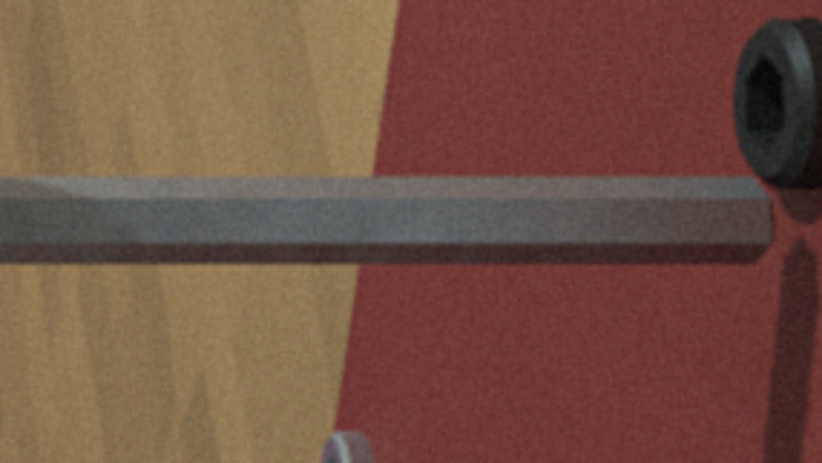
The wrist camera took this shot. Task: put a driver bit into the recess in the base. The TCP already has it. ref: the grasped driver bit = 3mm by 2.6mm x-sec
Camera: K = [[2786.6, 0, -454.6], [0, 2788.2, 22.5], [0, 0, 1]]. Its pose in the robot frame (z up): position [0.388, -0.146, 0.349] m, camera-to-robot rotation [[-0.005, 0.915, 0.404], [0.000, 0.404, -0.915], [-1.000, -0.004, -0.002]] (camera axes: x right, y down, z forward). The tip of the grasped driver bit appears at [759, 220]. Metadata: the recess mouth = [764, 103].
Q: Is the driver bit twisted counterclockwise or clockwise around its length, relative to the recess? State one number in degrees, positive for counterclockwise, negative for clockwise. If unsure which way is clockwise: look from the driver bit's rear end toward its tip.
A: 0.0

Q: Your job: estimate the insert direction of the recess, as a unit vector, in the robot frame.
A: [0.00, 0.00, -1.00]

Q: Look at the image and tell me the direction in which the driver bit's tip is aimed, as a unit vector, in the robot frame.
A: [0.00, 0.00, -1.00]

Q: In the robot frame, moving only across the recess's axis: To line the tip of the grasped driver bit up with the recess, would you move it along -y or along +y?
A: -y

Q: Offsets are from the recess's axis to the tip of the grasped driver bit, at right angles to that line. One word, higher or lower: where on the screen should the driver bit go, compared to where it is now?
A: higher

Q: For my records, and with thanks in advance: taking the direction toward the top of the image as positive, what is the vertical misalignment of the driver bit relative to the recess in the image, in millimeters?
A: -4.0 mm
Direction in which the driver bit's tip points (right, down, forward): [1.00, 0.00, 0.00]
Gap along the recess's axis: 0.2 mm
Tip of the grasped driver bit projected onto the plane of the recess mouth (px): [764, 220]
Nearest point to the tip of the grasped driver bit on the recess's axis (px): [760, 103]
